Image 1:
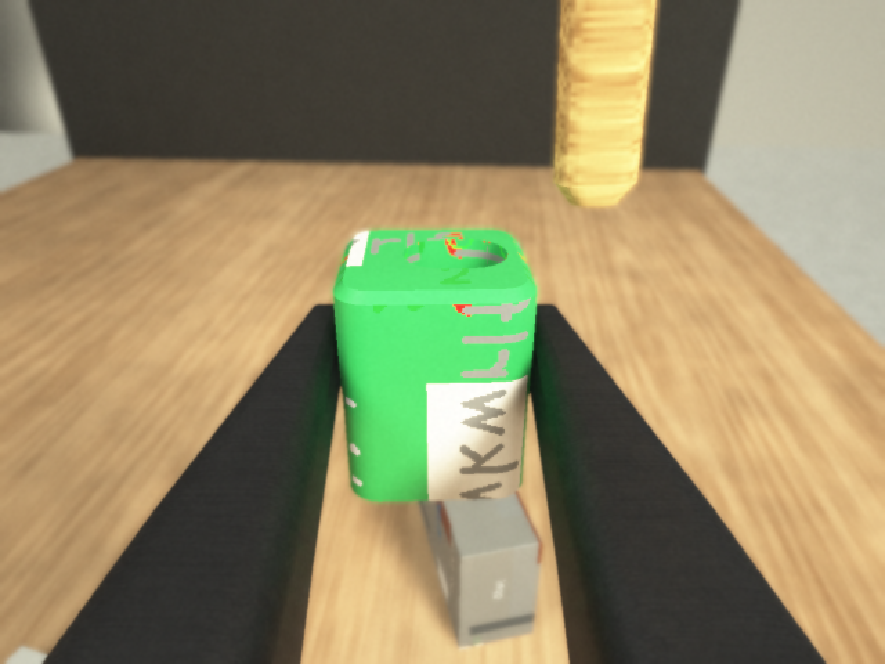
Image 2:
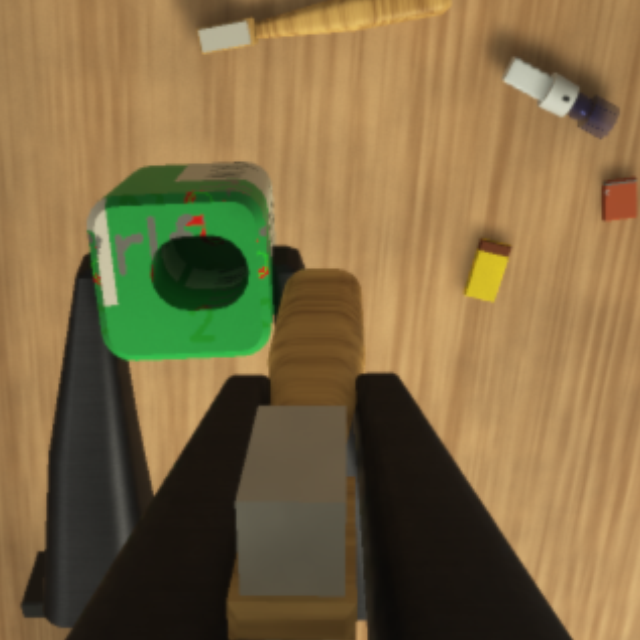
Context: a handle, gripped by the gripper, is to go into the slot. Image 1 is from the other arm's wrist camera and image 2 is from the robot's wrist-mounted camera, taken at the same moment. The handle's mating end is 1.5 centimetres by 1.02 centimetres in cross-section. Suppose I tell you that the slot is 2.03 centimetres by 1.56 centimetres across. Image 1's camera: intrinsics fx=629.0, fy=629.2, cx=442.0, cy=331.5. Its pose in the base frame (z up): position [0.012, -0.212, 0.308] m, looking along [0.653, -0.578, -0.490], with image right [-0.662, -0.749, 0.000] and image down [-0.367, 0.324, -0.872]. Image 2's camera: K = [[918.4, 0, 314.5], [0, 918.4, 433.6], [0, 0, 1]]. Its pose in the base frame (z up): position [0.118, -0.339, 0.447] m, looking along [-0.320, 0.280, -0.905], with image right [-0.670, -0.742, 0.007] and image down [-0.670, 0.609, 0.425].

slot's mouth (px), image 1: (455, 253)
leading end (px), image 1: (593, 201)
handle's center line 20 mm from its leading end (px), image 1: (601, 86)
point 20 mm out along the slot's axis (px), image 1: (456, 147)
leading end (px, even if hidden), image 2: (323, 289)
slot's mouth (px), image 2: (199, 273)
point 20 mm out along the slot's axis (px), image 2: (188, 299)
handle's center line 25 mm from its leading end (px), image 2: (319, 327)
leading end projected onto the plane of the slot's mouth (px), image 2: (322, 276)
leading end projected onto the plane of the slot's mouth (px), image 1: (587, 254)

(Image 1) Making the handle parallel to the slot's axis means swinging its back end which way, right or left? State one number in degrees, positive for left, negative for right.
-2

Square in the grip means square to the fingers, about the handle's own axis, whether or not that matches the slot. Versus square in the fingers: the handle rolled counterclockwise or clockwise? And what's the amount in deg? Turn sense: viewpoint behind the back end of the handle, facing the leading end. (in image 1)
0 deg
